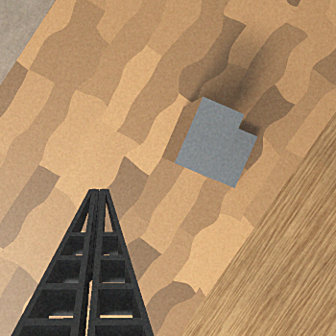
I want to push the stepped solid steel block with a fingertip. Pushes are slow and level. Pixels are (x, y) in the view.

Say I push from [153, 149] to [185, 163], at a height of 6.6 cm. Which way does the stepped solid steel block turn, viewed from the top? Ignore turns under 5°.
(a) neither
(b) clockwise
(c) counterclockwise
c
